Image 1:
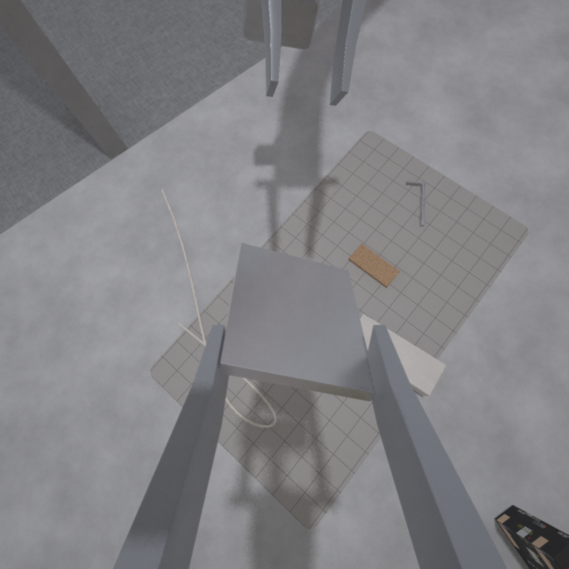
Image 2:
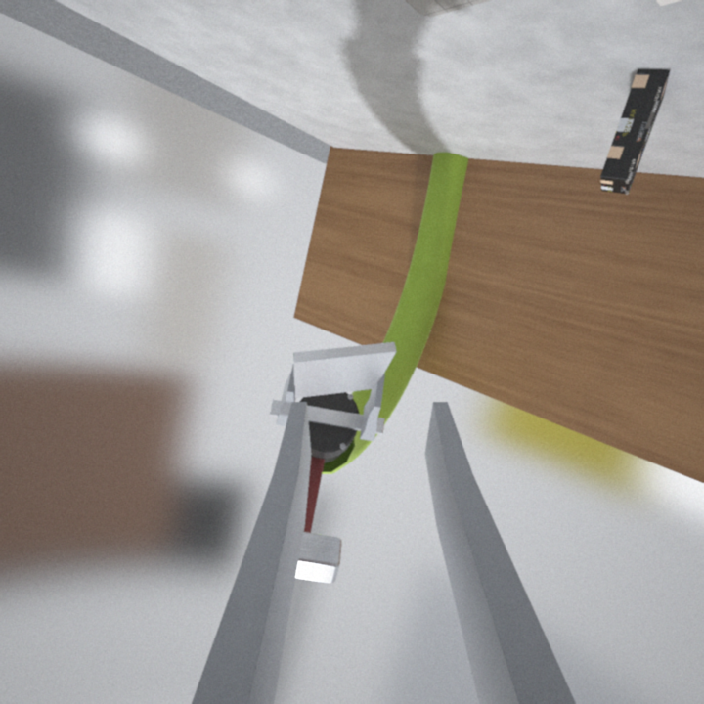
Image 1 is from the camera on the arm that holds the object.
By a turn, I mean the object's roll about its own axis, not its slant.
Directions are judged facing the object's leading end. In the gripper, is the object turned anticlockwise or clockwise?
Anticlockwise
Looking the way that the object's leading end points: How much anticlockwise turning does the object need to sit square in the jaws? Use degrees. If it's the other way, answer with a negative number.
17
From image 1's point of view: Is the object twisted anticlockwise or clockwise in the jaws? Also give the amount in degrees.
17° clockwise
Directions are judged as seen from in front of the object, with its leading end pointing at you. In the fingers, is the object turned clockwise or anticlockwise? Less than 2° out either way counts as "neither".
Anticlockwise
